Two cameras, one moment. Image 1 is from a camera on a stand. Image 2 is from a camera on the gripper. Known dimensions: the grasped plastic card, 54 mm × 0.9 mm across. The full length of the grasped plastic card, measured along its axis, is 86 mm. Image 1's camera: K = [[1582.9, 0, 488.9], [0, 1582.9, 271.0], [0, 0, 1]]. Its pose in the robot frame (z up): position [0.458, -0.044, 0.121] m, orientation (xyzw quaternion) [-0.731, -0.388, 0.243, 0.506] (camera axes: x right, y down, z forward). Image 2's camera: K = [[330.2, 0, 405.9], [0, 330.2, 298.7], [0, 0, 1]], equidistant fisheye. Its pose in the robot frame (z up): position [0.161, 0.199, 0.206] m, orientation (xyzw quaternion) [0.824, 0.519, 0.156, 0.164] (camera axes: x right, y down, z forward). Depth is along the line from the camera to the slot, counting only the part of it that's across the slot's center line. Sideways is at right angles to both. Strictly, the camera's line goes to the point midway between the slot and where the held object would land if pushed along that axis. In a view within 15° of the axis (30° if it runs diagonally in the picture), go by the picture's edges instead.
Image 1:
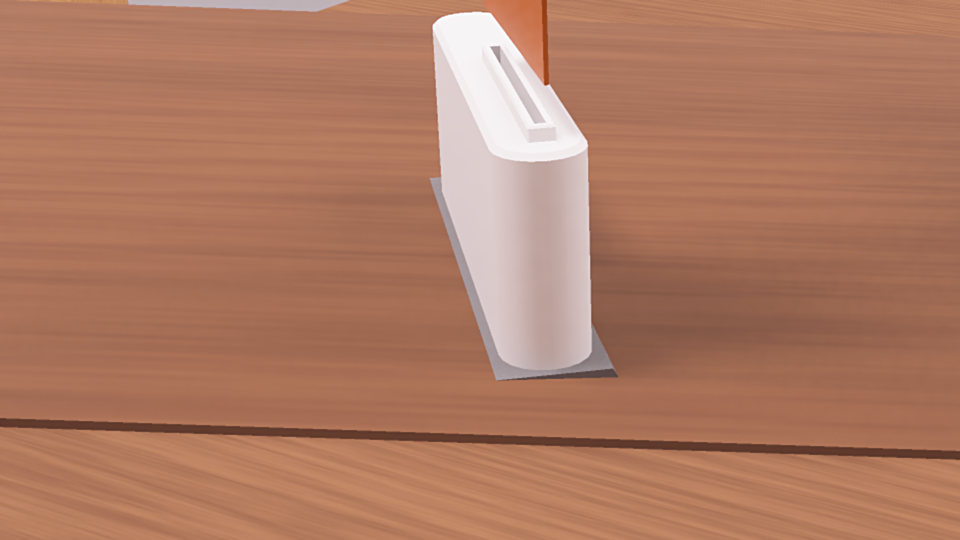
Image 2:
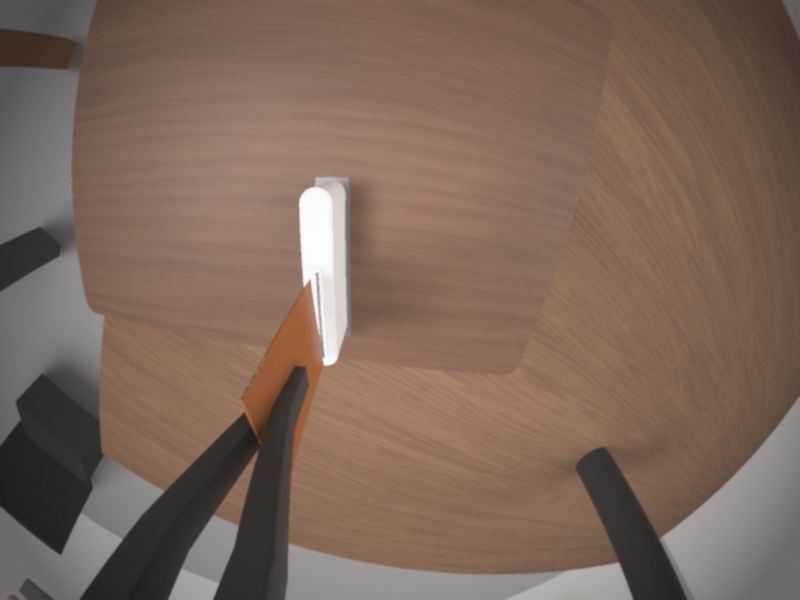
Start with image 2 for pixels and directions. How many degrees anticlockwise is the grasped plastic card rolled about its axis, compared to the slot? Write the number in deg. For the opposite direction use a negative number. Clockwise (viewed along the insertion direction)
+3
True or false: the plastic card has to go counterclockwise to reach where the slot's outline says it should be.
False.
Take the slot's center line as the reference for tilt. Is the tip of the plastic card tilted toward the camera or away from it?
toward
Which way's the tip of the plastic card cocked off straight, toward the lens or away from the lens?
Toward
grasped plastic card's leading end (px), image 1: (513, 42)
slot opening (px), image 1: (515, 81)
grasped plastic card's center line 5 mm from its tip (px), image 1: (512, 16)
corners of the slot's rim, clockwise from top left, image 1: (489, 46), (499, 45), (546, 122), (533, 123)
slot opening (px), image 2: (320, 317)
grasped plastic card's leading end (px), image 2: (316, 323)
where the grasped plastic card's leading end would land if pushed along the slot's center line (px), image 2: (319, 317)
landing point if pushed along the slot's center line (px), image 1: (515, 80)
